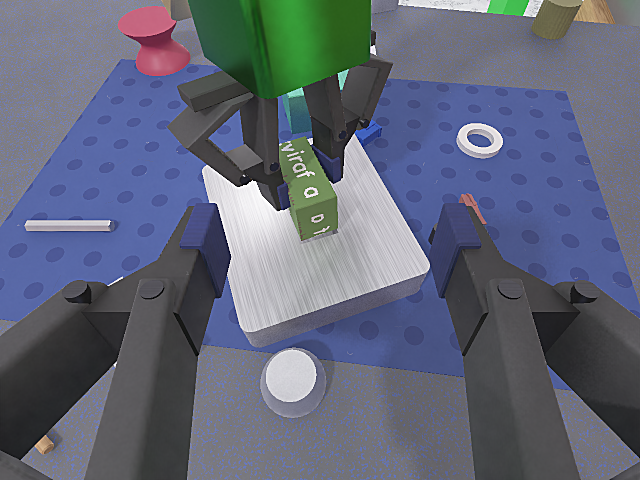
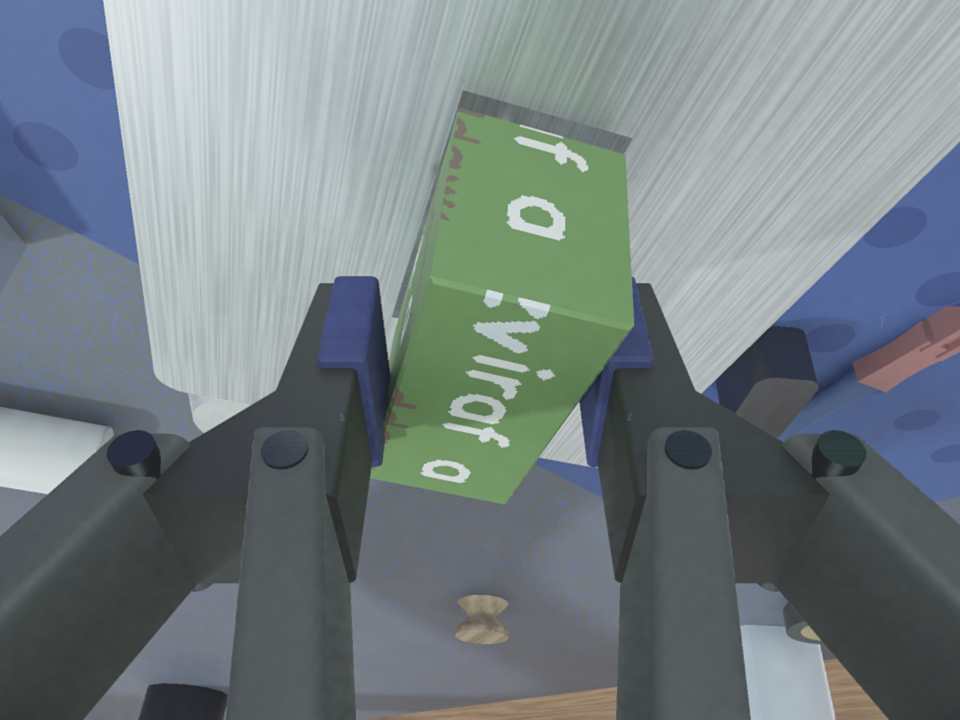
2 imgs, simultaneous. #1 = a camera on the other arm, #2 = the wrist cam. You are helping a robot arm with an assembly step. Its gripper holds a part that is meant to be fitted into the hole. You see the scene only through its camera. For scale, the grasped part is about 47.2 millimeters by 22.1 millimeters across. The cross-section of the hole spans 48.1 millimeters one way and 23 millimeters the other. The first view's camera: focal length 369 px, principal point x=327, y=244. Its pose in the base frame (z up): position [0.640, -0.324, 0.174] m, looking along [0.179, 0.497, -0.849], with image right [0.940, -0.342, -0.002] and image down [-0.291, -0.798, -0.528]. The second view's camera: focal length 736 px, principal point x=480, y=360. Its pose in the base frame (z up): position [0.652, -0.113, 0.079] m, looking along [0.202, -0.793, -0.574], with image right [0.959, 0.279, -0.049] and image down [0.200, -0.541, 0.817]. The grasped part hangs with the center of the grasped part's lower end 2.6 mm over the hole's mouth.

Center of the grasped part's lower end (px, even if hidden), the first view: x=305, y=204
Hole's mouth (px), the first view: x=306, y=206
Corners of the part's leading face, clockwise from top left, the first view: x=277, y=182, x=309, y=172, x=337, y=228, x=301, y=240
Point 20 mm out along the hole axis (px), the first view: x=304, y=184
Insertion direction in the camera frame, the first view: [0.00, 0.53, 0.85]
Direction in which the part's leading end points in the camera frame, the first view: [0.04, 0.52, 0.85]
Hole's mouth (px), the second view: x=494, y=240
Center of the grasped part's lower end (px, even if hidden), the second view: x=492, y=253
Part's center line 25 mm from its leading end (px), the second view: x=478, y=390
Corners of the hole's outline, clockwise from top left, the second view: x=462, y=89, x=632, y=138, x=515, y=343, x=391, y=317
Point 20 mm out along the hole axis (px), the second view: x=488, y=346
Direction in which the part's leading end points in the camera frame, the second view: [0.08, -0.81, 0.59]
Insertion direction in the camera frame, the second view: [0.05, -0.82, 0.57]
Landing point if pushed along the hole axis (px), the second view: x=493, y=241
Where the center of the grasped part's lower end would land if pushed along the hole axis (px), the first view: x=306, y=207
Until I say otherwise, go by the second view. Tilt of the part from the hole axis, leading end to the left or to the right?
Right
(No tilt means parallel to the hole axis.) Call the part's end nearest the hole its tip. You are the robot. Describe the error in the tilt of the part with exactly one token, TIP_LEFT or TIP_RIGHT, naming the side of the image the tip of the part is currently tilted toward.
TIP_RIGHT
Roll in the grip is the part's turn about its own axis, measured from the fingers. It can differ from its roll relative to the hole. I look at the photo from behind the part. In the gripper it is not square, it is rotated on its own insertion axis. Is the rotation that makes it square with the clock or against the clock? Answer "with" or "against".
against
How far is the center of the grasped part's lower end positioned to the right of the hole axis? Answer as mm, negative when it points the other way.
-0.1
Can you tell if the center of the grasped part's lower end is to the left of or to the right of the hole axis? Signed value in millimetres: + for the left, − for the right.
0.1
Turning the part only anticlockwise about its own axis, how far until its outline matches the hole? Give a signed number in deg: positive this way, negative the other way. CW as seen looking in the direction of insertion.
-1
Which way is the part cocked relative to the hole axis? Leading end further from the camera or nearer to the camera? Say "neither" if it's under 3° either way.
neither
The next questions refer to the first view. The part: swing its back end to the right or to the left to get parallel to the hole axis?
Right
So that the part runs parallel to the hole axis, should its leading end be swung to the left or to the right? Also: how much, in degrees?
Left, 2°
